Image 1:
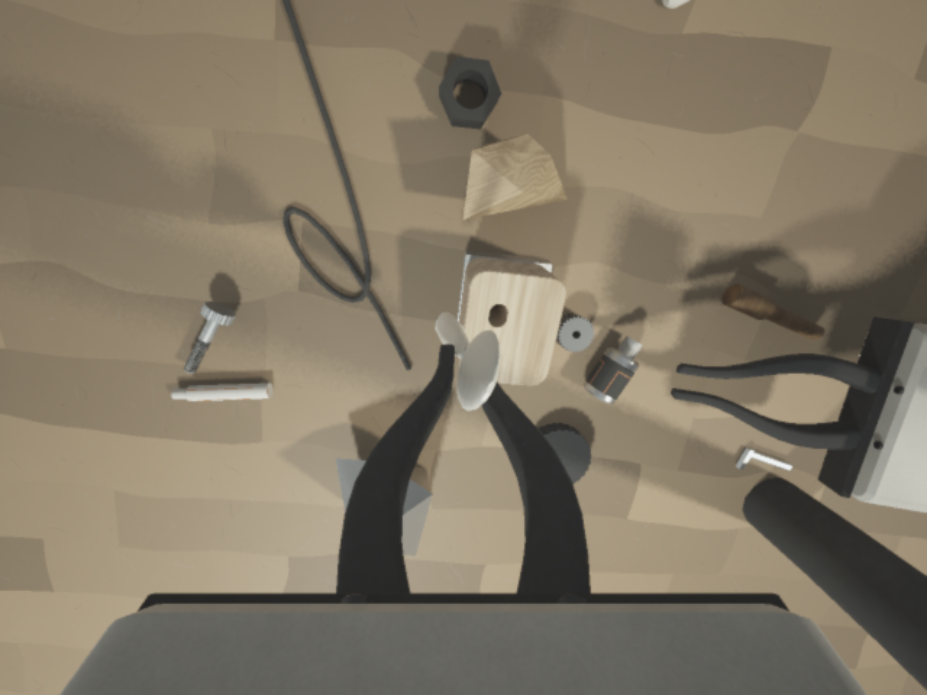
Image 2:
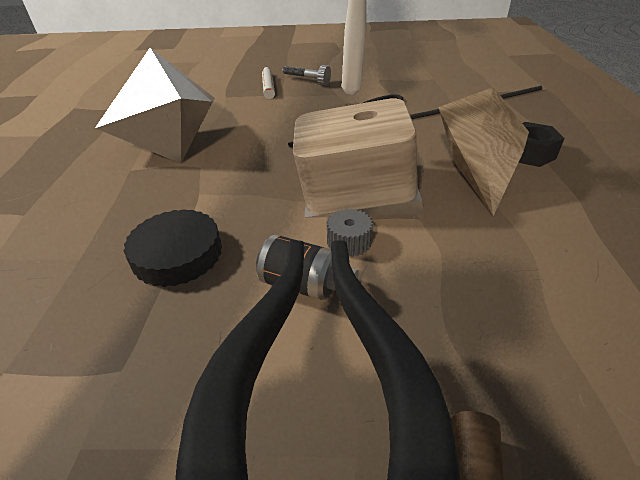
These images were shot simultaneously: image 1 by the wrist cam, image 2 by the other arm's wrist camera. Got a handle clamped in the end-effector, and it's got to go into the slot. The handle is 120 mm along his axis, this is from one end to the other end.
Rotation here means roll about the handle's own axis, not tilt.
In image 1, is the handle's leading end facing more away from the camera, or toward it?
away
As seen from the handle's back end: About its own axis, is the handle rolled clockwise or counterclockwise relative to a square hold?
clockwise
